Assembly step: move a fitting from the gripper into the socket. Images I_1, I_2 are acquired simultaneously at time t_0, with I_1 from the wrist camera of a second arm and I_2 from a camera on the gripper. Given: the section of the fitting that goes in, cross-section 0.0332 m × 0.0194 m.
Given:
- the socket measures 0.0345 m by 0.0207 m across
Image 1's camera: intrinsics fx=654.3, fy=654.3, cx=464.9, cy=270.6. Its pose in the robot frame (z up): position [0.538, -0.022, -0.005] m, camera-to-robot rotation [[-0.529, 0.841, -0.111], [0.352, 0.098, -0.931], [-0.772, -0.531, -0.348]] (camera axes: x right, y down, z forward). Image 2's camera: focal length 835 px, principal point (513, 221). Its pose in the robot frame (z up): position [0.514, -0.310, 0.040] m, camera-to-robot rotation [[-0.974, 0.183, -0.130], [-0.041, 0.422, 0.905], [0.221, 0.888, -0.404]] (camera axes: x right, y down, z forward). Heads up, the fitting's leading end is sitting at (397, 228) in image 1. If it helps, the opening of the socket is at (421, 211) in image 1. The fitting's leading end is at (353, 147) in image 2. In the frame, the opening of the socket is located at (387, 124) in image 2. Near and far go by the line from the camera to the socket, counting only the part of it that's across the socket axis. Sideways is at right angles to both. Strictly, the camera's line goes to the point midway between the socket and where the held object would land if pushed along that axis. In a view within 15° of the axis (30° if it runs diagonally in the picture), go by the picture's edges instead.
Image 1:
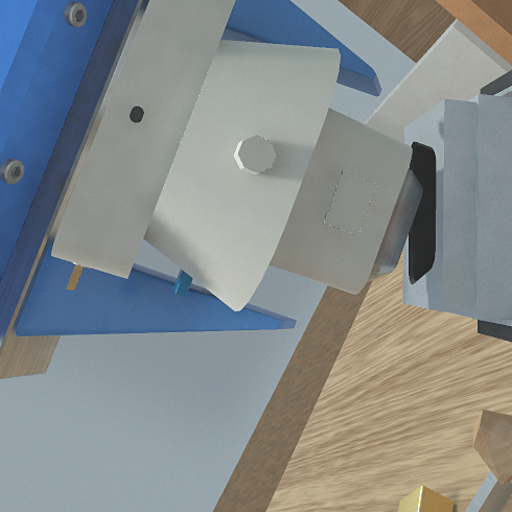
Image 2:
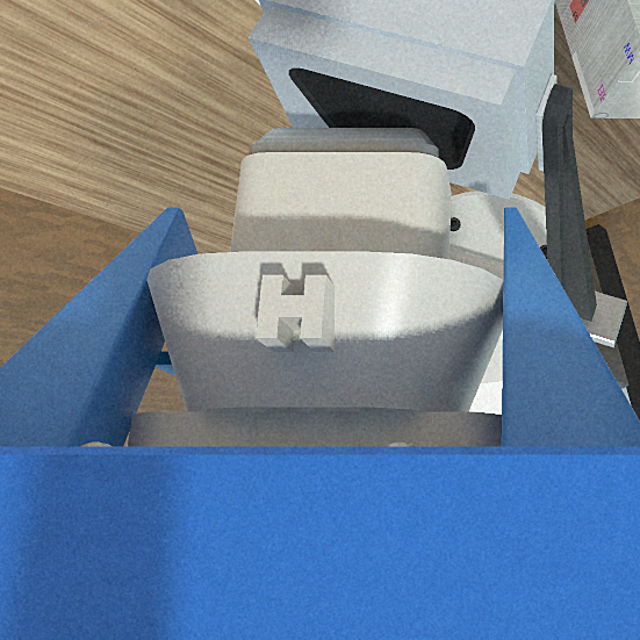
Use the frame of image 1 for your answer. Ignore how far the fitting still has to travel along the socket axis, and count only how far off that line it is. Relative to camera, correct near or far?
Far
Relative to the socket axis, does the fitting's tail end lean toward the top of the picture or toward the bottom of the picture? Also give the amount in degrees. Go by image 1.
Up, 19°
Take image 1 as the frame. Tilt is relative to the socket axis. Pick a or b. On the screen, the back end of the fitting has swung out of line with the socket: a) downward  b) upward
b
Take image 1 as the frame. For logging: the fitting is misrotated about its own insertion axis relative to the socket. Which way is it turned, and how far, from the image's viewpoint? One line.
clockwise 3 degrees
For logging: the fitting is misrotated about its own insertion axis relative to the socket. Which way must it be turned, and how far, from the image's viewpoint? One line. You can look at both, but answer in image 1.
counterclockwise 3 degrees
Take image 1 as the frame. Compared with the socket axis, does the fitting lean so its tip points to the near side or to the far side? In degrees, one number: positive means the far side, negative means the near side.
5
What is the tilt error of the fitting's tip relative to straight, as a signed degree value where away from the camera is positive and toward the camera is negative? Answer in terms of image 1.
+5°
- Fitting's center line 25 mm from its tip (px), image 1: (298, 188)
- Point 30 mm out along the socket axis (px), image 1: (294, 205)
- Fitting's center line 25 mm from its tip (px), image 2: (343, 276)
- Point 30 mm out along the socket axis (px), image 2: (319, 264)
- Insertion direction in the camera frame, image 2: [0.33, -0.85, 0.41]
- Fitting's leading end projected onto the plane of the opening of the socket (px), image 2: (366, 121)
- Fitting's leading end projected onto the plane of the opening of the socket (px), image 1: (422, 229)
